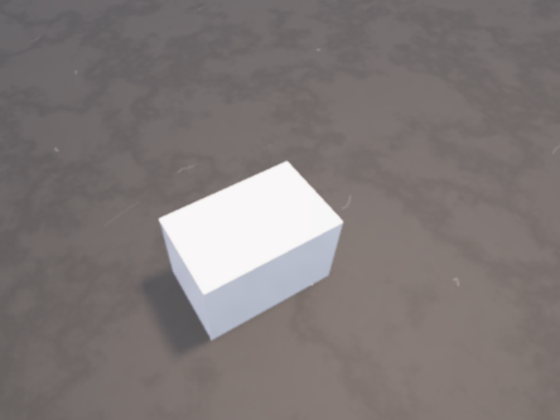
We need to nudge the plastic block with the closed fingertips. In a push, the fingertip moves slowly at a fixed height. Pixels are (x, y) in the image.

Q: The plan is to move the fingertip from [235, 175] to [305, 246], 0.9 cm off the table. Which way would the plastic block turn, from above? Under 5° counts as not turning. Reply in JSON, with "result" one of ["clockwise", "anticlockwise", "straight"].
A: {"result": "clockwise"}
